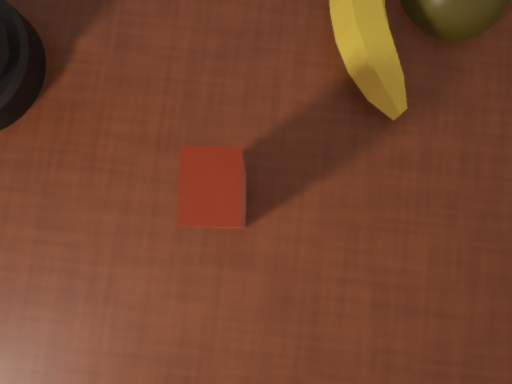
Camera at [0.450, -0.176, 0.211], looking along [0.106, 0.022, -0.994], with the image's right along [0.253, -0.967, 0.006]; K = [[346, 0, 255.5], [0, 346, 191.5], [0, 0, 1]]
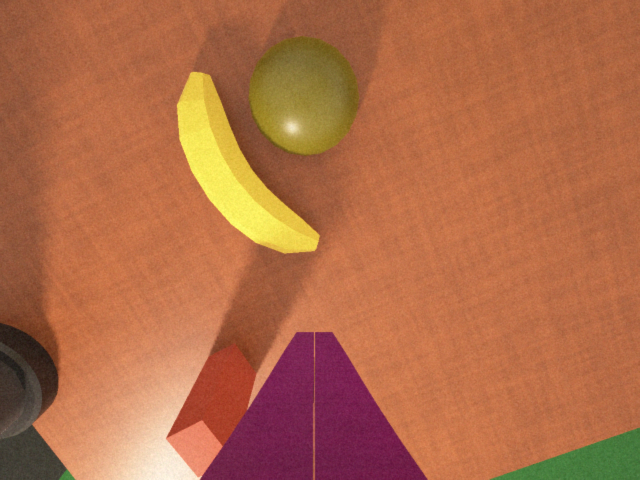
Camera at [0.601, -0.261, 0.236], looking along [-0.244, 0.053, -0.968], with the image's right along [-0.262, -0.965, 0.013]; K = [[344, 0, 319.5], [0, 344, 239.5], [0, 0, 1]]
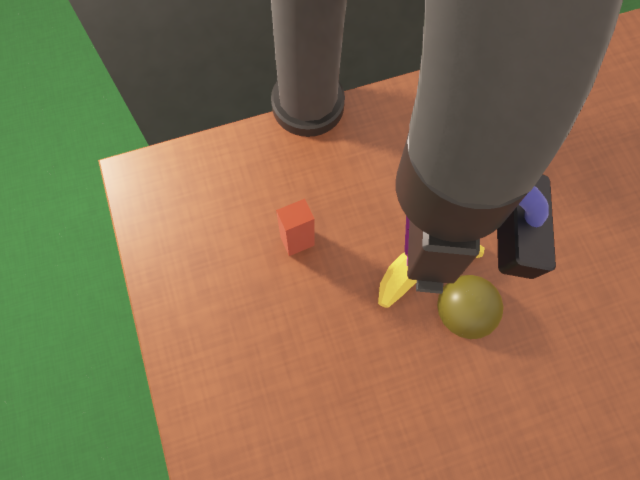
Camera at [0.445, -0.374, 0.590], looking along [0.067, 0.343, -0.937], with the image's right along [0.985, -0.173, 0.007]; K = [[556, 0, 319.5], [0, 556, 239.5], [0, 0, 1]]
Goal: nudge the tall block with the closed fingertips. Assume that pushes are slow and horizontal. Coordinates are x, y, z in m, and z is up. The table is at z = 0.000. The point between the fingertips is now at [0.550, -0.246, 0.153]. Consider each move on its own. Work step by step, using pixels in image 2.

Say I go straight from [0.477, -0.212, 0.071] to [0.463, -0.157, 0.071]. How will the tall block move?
Center of mass: [218, 400]
Path: [290, 396] to [205, 438]
The push is 0.071 m up, and the edge of the base is 0.012 m past the center of mass.
Tipping takes table friction over about 0.2, and most tables have more.
Answer: It starts to tip over.

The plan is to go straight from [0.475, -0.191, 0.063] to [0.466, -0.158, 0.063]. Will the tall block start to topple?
Center of mass: [218, 400]
Path: [257, 397] to [209, 422]
The push is 0.063 m up, and the edge of the base is 0.012 m past the center of mass.
Tipping takes table friction over about 0.2, and most tables have more.
Answer: Yes

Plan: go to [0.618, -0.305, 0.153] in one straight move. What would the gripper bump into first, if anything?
Path of the gripper's tip: [314, 352] to [494, 18]
Height above the table: 0.153 m to 0.153 m
Nothing is in the way.
Answer: Nothing
